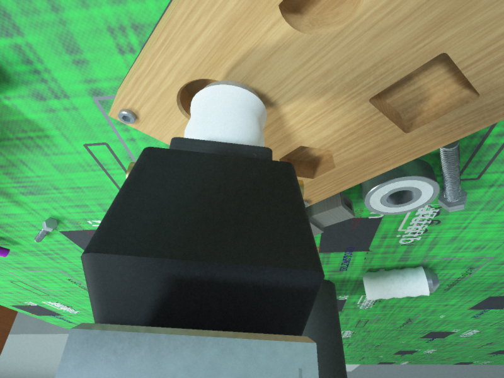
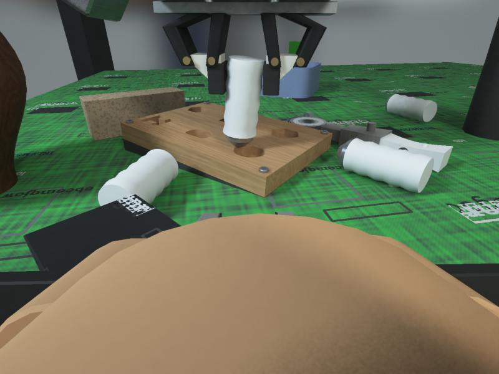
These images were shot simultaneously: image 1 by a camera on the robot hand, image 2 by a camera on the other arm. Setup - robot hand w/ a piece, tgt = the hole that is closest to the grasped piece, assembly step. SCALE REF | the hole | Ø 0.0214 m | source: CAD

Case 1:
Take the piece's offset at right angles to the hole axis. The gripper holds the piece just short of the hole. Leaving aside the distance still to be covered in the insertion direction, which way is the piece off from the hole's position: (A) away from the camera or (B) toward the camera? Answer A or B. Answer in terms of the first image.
B

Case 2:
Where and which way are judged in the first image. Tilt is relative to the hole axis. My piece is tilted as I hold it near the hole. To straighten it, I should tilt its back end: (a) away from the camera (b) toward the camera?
b

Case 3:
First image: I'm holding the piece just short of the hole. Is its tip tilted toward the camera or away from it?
Toward the camera.

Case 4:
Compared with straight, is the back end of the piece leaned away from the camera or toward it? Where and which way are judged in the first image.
Away from the camera

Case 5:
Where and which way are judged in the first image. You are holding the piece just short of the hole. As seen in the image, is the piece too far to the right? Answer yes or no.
Yes

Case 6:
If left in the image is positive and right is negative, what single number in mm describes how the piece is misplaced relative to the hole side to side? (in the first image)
-6.7 mm

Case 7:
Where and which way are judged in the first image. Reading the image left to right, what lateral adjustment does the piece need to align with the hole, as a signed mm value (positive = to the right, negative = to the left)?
-6.7 mm
